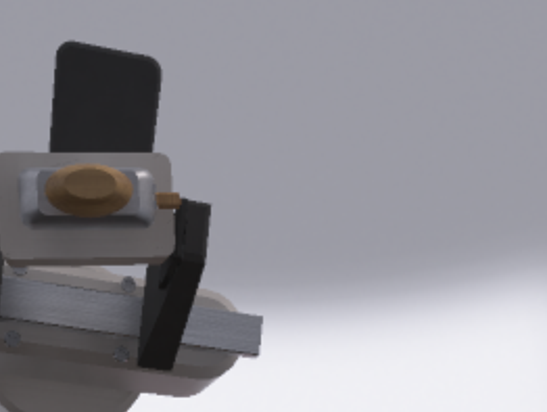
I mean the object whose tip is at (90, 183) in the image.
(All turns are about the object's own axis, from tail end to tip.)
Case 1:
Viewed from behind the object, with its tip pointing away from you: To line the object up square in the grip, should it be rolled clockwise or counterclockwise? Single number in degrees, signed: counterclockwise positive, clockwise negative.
+10
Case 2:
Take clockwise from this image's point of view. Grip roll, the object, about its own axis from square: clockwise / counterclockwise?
Counterclockwise
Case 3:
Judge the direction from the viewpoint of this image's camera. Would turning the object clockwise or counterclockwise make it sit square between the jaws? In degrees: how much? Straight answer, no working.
10° clockwise
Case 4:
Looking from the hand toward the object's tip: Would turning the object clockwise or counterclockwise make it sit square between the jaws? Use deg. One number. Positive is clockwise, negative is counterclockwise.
-10
